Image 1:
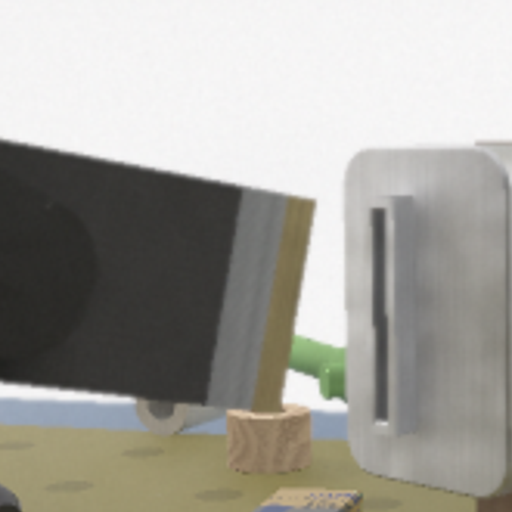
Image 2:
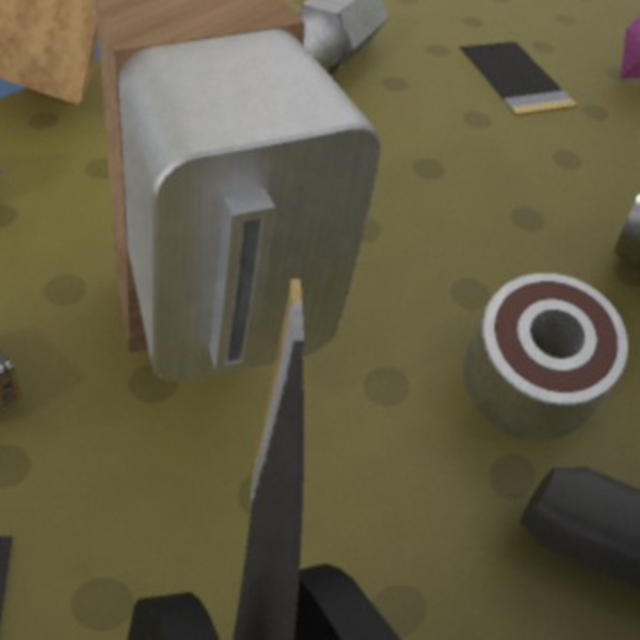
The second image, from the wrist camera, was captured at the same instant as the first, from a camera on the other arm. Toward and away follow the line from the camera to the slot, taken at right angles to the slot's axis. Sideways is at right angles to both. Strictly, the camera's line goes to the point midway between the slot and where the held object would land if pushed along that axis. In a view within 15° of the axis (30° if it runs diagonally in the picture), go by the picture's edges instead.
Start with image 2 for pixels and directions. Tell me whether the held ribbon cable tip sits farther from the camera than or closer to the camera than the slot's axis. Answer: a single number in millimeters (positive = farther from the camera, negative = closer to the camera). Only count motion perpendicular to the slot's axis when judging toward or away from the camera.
-2.6
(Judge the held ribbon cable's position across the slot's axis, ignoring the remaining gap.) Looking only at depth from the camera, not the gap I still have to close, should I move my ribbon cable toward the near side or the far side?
Toward the far side.
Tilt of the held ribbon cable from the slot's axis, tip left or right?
right
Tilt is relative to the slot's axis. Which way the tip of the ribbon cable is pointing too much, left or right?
It points too much to the right.
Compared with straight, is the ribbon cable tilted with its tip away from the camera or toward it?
It's tilted with its tip away from the camera.
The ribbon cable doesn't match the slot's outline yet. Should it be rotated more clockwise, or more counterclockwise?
It should be rotated more counterclockwise.
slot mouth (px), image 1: (380, 317)
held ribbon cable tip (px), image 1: (297, 306)
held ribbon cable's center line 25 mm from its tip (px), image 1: (104, 277)
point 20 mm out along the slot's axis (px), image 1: (265, 332)
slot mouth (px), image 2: (243, 300)
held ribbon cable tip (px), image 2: (277, 374)
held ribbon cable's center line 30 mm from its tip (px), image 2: (260, 600)
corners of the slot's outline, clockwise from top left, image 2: (244, 223), (261, 220), (241, 360), (227, 363)
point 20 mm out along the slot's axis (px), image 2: (286, 422)
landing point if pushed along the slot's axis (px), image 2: (244, 287)
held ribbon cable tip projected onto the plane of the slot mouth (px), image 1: (379, 296)
